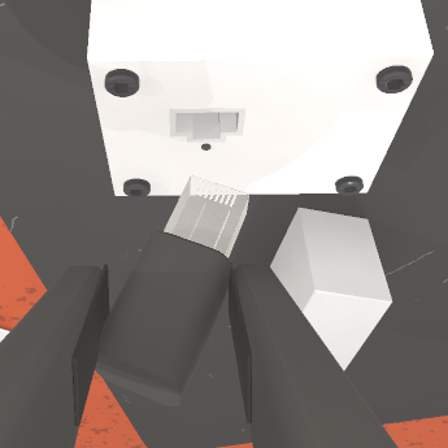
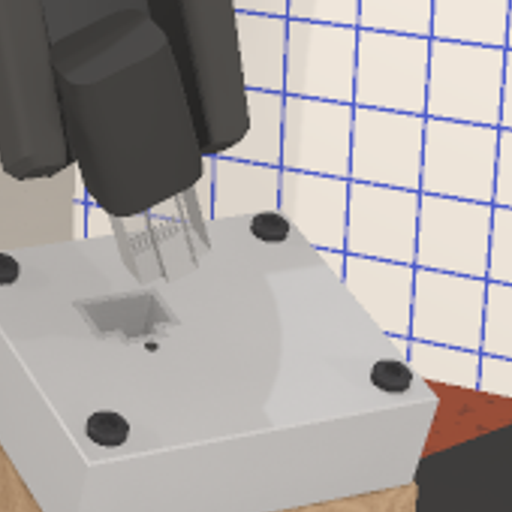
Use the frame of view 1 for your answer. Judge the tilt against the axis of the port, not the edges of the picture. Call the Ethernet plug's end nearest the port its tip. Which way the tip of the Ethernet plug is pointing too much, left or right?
It points too much to the right.
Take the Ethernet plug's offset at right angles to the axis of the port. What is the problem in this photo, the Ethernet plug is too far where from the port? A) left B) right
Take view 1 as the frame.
B
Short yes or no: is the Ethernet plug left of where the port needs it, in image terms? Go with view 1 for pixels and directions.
No
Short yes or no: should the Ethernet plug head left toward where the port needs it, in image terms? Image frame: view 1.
Yes
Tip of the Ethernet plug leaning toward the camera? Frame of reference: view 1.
No
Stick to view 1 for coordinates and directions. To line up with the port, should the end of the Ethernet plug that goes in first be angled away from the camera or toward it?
toward
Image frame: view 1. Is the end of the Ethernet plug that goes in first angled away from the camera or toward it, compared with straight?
away
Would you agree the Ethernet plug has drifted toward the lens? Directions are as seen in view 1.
No
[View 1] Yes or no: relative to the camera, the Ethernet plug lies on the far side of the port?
Yes
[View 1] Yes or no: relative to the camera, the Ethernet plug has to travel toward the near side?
Yes
